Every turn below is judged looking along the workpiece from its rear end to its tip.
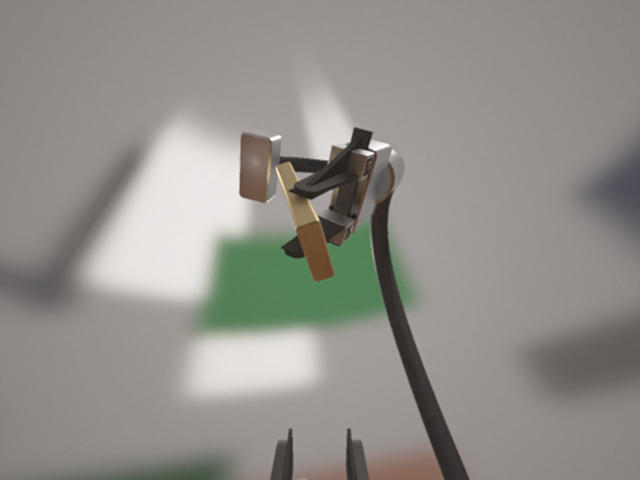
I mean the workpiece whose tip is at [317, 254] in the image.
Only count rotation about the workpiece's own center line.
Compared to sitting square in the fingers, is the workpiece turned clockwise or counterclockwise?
Clockwise
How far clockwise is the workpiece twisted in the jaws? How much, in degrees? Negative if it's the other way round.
25
